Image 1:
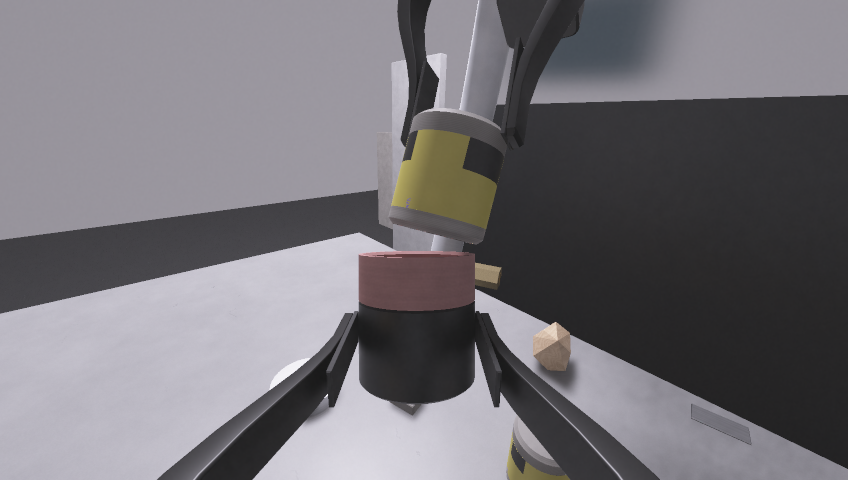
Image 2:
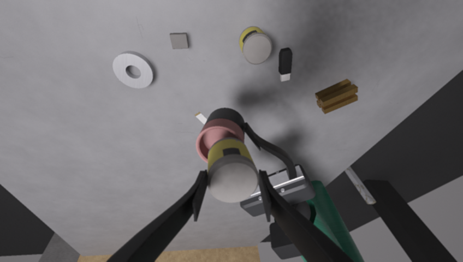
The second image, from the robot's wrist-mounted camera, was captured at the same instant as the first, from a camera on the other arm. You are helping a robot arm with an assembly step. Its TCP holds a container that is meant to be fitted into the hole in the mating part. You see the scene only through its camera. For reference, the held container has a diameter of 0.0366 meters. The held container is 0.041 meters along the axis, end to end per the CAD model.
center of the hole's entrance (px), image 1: [417, 253]
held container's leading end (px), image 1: [434, 234]
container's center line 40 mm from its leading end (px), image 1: [460, 131]
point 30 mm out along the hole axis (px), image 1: [417, 178]
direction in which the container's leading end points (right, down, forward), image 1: [-0.25, 0.97, 0.02]
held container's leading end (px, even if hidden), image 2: [228, 155]
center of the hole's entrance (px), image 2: [219, 148]
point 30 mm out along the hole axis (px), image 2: [213, 168]
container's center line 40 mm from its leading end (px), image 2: [234, 182]
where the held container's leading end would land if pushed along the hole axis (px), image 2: [229, 150]
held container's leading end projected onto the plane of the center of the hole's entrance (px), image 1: [434, 254]

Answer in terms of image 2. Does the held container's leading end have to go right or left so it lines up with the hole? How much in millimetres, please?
left, 9 mm

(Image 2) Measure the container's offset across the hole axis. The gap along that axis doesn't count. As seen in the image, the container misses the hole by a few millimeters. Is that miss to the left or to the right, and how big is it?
To the right, 9 mm

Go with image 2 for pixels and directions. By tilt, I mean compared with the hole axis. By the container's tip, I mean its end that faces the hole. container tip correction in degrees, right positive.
10

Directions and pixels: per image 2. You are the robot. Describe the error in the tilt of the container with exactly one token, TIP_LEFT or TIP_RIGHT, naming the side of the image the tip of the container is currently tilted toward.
TIP_LEFT

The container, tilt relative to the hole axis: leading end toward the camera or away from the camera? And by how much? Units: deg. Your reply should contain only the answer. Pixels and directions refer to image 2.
away, 10°

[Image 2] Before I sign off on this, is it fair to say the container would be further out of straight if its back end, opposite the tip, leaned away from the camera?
No

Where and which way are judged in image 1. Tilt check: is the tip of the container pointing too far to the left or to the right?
left

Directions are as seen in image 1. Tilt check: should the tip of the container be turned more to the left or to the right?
right

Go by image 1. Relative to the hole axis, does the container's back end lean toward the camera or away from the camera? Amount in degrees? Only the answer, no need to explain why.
0°
